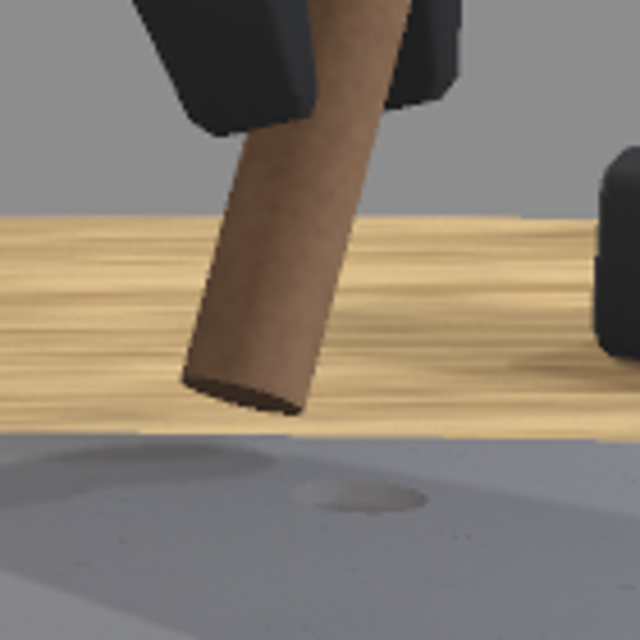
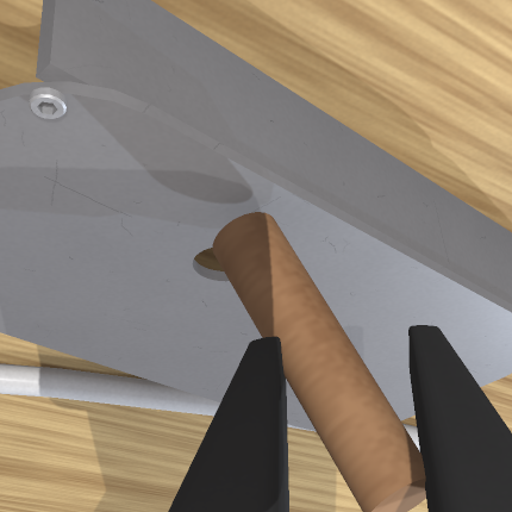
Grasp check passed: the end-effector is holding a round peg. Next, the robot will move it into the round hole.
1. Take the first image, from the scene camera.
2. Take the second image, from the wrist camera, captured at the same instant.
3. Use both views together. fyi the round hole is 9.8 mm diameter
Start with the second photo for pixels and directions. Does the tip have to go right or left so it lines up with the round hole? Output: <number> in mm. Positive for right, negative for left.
-2.7

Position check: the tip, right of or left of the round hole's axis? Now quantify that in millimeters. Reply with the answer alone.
right, 2.7 mm

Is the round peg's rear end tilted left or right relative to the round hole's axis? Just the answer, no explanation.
right

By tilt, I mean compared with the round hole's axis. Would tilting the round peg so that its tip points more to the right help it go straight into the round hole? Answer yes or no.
yes

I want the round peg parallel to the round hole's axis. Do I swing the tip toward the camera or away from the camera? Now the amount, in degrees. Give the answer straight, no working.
toward, 4.9°

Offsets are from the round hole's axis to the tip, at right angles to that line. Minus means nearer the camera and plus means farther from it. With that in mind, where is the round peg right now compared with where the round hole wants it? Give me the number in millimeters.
-13.8 mm

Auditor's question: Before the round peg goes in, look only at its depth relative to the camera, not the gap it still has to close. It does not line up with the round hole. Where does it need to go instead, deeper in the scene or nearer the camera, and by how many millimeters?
Deeper in the scene, 13.8 mm
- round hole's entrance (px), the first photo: (358, 496)
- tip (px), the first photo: (242, 396)
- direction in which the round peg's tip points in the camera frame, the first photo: [-0.25, 0.96, -0.14]
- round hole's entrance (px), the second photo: (225, 264)
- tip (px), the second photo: (244, 237)
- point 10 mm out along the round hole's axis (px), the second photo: (226, 322)
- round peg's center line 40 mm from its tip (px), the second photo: (390, 479)
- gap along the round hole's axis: 4.5 mm
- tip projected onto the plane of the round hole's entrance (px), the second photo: (243, 210)
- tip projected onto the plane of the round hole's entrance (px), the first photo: (239, 455)
